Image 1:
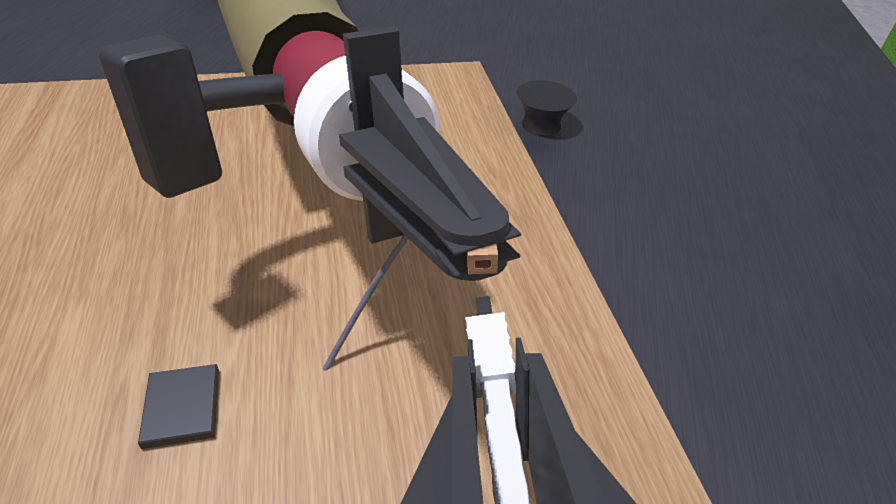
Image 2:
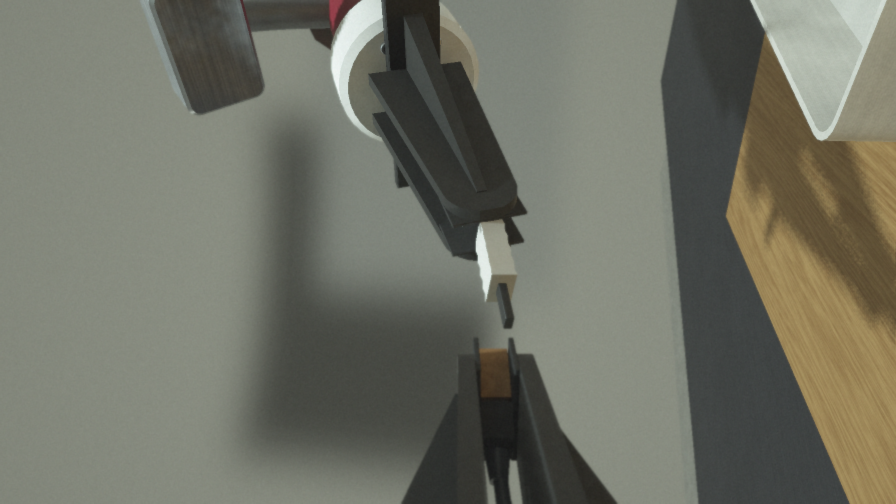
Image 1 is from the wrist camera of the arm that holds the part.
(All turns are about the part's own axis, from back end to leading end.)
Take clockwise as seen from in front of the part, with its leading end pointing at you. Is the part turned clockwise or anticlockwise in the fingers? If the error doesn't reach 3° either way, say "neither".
clockwise
